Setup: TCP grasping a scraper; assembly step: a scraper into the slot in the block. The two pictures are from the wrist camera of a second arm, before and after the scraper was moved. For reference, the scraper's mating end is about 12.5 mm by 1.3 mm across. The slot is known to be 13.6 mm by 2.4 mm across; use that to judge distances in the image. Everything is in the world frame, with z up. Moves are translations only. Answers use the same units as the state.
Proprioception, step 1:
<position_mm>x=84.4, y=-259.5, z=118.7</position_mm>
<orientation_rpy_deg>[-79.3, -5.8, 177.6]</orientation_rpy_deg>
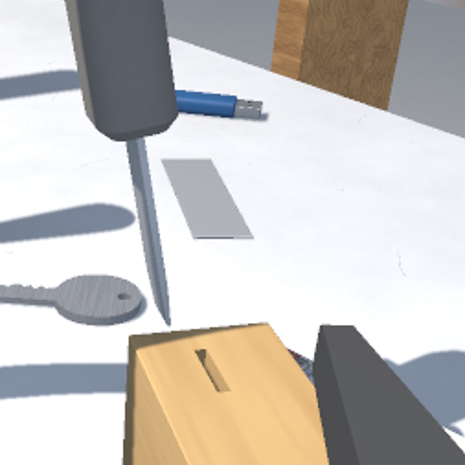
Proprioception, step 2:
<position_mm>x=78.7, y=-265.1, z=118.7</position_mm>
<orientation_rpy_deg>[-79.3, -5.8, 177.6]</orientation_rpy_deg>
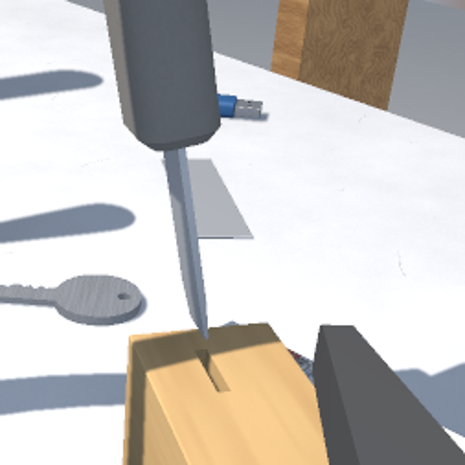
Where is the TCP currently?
x=78.7, y=-265.1, z=118.7
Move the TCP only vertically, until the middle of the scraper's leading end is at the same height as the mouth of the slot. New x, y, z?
x=78.7, y=-265.1, z=118.0
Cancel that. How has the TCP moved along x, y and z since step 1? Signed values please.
x=-5.7, y=-5.6, z=0.0
